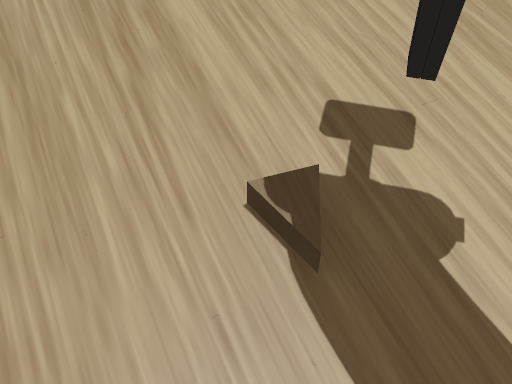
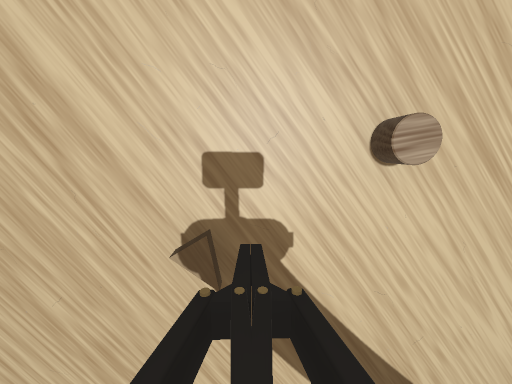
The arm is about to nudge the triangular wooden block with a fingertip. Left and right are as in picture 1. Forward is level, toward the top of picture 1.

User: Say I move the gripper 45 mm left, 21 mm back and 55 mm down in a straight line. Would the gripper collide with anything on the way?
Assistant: No
